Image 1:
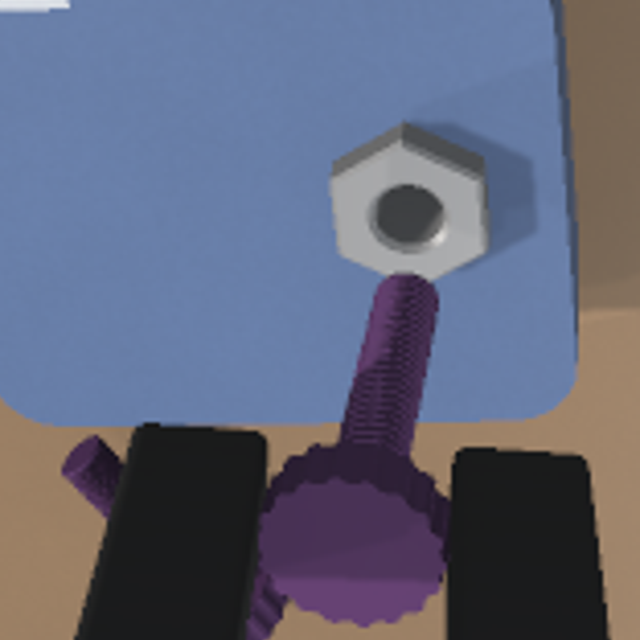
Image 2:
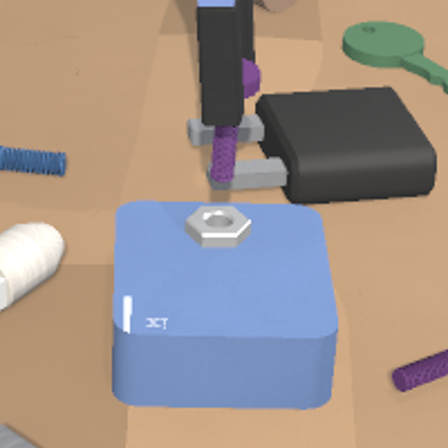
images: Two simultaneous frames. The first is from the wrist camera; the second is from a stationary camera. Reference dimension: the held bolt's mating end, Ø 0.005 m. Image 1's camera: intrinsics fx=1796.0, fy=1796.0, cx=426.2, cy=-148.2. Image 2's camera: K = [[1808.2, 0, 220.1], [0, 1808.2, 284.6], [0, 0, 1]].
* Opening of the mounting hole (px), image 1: [408, 218]
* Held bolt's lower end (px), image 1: [407, 297]
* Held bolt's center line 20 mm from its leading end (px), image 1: [363, 495]
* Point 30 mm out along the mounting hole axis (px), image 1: [364, 487]
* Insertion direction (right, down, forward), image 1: [0.09, -0.38, 0.92]
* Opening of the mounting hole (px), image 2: [218, 219]
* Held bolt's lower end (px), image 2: [222, 176]
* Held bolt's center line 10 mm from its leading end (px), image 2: [225, 135]
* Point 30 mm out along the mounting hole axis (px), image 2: [225, 91]
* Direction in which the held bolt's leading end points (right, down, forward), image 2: [-0.07, 0.81, 0.58]
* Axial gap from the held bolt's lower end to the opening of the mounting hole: 10 mm
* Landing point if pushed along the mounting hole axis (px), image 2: [219, 217]
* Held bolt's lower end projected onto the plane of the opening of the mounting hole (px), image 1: [419, 221]
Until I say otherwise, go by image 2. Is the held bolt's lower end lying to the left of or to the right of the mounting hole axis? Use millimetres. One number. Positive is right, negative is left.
0
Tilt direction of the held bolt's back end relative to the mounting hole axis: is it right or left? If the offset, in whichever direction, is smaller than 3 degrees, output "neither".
neither
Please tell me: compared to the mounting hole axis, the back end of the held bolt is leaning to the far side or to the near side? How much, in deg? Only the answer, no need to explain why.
Near side, 3 degrees
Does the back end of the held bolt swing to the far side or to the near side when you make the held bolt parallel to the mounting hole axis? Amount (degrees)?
Far side, 3 degrees
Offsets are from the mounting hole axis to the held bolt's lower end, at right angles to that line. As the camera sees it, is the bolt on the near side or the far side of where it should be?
the far side
